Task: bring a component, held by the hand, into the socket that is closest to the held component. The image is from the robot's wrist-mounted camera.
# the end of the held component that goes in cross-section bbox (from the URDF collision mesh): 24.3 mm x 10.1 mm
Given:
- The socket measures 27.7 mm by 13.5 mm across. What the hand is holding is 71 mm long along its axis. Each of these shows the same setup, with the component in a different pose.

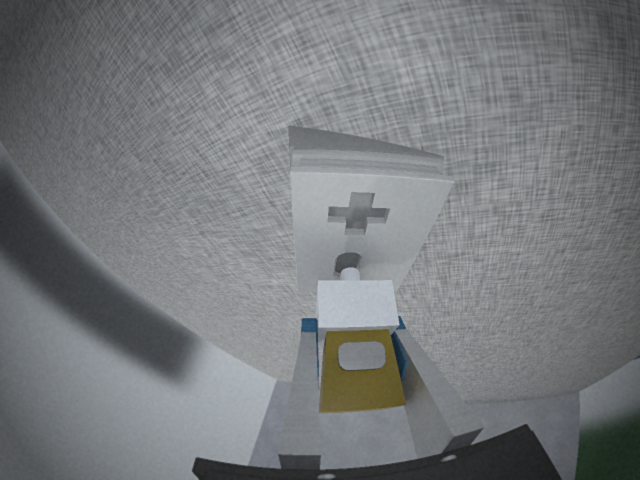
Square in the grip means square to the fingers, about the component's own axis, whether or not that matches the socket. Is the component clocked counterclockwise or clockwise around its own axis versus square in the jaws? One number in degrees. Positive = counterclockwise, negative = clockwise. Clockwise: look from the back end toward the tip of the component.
0.0
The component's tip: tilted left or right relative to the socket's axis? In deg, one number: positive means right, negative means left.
0.0
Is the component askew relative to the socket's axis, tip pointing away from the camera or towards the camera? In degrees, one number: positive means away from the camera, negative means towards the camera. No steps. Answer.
0.0
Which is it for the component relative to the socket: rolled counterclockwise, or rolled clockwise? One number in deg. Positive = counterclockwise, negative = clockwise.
0.0
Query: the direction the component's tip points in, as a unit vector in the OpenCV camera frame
[-0.01, -0.78, 0.62]

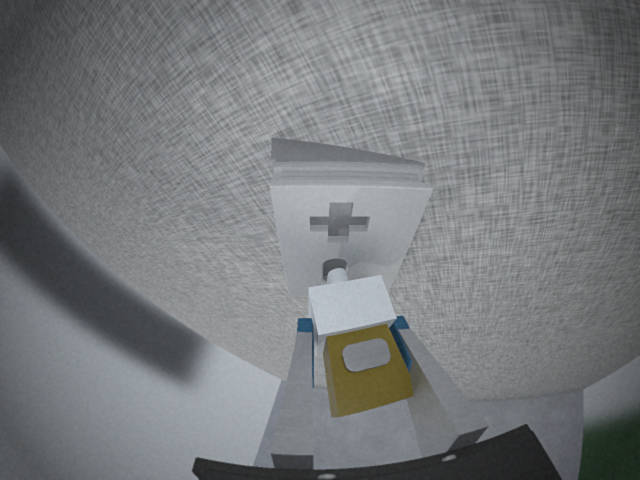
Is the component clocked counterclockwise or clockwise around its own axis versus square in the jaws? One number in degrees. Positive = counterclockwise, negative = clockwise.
0.0
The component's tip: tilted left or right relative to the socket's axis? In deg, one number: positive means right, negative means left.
-10.8
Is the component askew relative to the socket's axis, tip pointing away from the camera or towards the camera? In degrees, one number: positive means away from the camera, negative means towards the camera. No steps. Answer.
-1.3
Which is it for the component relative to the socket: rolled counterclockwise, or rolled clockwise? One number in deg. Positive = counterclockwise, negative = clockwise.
-1.5
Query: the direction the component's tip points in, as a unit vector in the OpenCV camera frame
[-0.20, -0.77, 0.60]

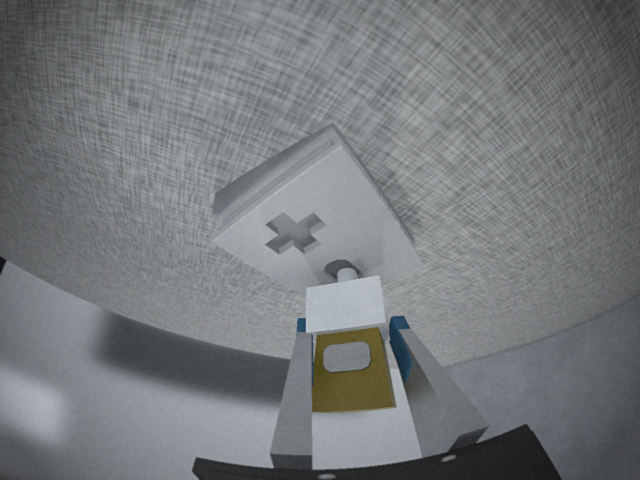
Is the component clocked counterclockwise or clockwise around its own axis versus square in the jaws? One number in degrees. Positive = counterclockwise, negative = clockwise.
19.7
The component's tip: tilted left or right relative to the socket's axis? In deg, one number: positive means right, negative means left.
9.2
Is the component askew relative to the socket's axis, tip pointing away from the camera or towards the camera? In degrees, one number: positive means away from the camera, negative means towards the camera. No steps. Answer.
-1.9
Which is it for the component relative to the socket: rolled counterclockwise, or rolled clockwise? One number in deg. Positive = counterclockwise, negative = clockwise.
-17.3
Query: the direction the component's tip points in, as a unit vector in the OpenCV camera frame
[-0.01, -0.78, 0.62]
